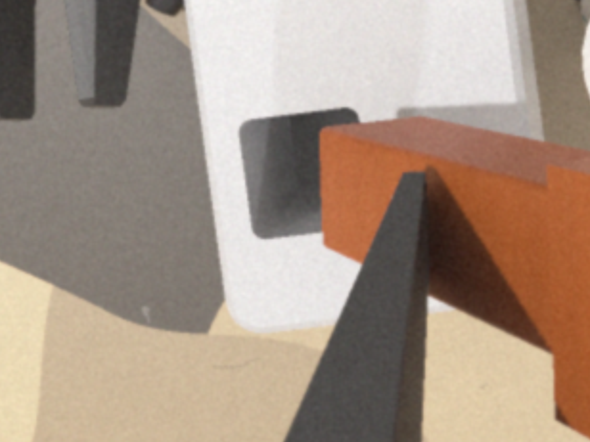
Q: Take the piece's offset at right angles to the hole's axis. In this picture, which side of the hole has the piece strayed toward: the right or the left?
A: It has strayed toward the right.

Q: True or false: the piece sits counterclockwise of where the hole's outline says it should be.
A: False.

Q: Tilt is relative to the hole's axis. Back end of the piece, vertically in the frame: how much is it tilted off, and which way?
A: 3.3°, up

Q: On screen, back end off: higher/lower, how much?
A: Higher, 3.3°

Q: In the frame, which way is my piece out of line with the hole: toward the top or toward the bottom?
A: top

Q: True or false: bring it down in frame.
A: True

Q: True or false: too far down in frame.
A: False

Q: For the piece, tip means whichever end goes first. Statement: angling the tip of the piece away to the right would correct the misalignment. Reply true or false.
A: true
